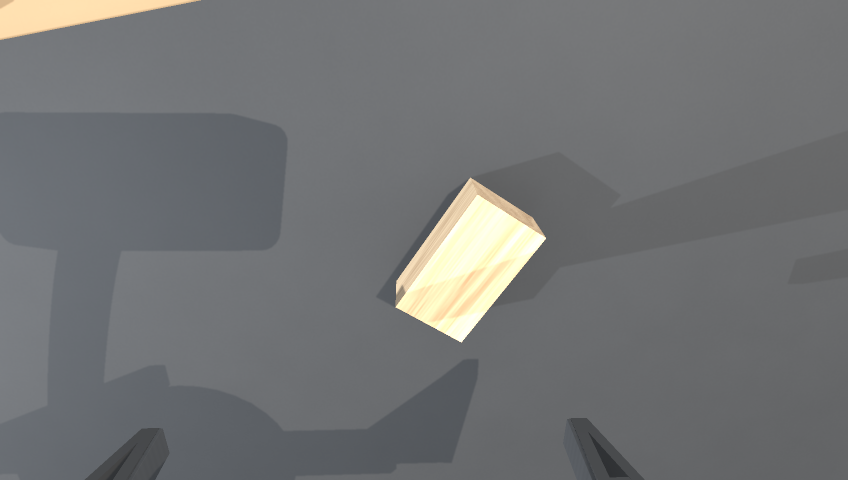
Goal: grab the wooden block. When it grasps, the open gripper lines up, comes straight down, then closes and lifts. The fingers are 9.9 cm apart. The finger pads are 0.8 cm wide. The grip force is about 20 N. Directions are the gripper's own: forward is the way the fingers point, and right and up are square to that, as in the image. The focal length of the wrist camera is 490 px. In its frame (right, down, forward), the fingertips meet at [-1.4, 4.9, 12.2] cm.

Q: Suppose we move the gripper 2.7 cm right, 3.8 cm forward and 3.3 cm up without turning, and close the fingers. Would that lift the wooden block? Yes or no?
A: Yes
